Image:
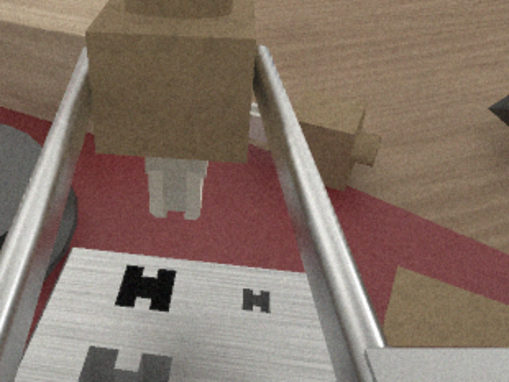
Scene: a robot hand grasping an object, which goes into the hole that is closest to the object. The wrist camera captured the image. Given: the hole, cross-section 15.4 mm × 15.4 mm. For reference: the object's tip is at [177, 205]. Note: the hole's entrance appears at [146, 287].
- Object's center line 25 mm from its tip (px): [177, 129]
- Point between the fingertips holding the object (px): [175, 62]
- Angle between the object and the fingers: 90 degrees
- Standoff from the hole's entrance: 25.0 mm
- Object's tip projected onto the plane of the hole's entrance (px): [176, 272]

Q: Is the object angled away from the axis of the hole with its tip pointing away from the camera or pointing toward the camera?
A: Away

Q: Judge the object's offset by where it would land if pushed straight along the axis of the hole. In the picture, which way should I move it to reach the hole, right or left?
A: left

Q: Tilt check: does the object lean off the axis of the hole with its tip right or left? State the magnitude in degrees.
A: 0 degrees

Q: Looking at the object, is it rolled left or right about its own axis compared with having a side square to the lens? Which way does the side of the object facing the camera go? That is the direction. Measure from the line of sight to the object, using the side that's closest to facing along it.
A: Left

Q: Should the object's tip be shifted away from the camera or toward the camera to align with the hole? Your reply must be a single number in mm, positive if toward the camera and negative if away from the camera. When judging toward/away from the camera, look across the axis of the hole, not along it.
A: +5.6

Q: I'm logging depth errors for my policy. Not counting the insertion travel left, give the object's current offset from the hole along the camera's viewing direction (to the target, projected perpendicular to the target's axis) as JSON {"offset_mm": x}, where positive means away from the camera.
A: {"offset_mm": 5.6}

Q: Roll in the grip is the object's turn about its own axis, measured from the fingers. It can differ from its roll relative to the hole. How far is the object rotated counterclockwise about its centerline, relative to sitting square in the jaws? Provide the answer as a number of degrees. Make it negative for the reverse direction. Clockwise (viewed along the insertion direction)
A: -7
